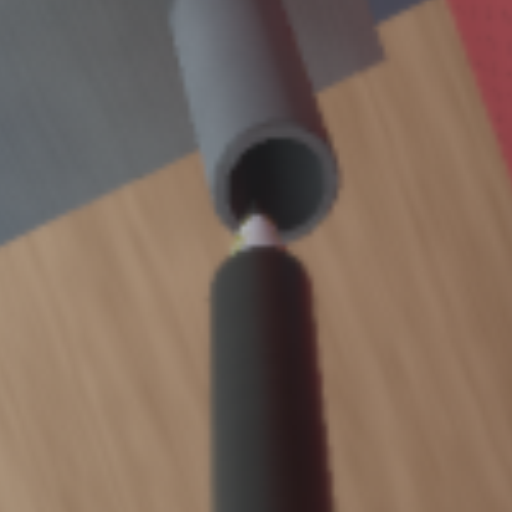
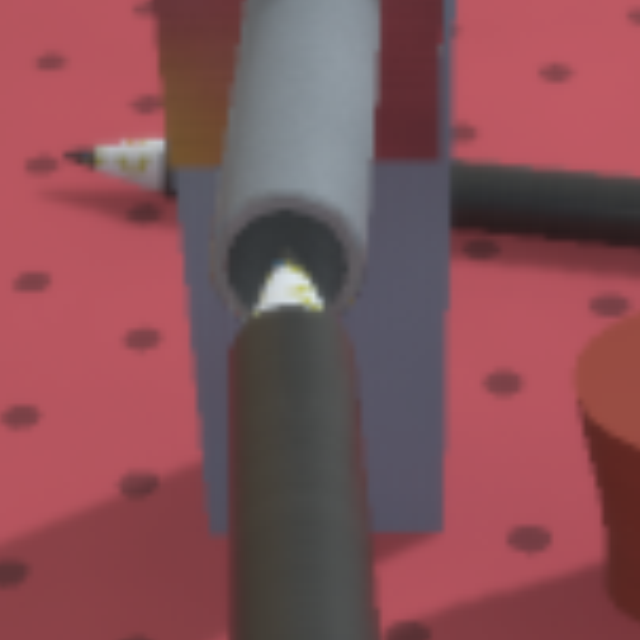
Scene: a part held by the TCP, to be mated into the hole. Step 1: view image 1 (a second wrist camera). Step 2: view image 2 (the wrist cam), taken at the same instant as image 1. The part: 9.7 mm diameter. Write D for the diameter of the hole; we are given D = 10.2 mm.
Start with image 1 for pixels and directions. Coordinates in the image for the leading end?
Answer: (255, 204)

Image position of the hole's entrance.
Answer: (276, 187)

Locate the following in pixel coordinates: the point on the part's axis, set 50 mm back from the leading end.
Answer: (272, 496)

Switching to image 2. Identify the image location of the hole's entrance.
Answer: (286, 267)

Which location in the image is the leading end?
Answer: (286, 251)

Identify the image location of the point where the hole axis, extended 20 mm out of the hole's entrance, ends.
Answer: (271, 412)

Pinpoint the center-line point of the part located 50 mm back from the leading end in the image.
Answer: (303, 614)

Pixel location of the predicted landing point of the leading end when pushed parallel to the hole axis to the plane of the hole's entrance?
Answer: (287, 240)

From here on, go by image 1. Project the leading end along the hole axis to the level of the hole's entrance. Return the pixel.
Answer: (253, 196)

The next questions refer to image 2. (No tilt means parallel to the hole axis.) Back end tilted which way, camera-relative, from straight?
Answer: Toward the camera.

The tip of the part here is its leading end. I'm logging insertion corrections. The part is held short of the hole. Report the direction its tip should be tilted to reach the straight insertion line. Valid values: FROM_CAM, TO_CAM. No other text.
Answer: TO_CAM

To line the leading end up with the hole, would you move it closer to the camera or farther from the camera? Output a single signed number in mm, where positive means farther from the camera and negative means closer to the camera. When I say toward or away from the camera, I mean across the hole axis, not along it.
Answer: 2.4

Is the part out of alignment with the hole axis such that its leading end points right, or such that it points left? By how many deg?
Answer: Left, 4°

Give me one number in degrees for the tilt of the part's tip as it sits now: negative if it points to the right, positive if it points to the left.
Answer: +4°

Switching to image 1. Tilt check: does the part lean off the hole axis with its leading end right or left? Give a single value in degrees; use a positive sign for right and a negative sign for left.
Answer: 5

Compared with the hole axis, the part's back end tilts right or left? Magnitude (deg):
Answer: Left, 5°
